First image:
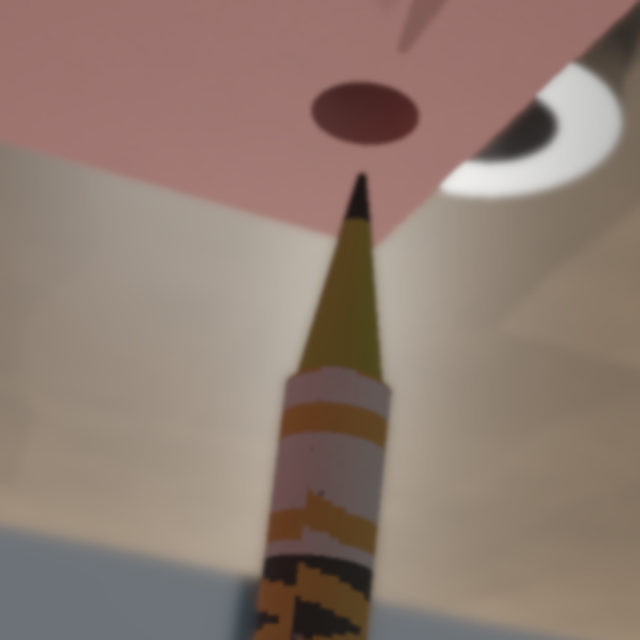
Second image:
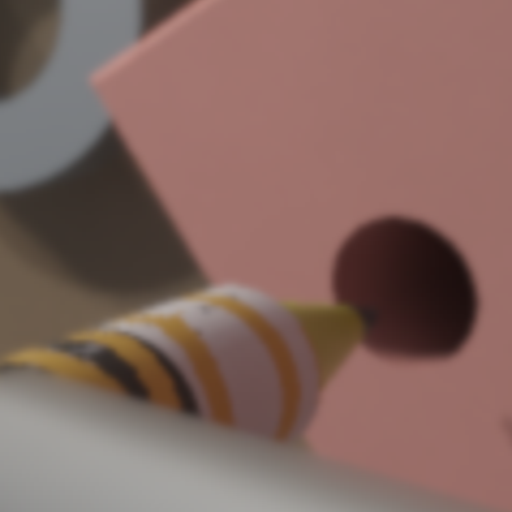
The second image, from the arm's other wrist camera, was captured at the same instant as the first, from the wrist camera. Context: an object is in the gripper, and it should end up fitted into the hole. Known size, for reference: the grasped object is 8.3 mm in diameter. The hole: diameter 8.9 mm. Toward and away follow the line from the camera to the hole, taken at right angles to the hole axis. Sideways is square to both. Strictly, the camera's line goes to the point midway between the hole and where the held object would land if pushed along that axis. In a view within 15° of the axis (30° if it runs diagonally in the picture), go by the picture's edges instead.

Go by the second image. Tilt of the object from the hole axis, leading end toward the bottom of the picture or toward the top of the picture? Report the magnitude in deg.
2° up
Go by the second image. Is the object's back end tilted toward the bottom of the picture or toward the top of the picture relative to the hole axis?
down
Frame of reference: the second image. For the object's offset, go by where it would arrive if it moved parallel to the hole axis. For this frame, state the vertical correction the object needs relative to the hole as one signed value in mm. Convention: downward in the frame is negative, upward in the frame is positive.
+0.8 mm
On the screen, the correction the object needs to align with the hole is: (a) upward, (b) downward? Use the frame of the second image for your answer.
(a) upward
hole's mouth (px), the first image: (364, 114)
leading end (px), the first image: (362, 175)
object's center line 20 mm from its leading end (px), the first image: (335, 408)
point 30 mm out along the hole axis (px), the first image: (316, 465)
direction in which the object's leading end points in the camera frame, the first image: [0.13, -0.96, 0.24]
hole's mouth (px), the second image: (403, 291)
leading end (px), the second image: (372, 315)
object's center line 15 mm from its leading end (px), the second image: (269, 358)
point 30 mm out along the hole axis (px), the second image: (185, 355)
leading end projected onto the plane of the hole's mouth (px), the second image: (408, 304)
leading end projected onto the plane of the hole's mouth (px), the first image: (370, 110)
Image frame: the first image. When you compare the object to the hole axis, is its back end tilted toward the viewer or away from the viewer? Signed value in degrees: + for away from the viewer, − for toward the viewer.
-2
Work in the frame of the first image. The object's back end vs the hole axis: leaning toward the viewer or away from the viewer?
toward
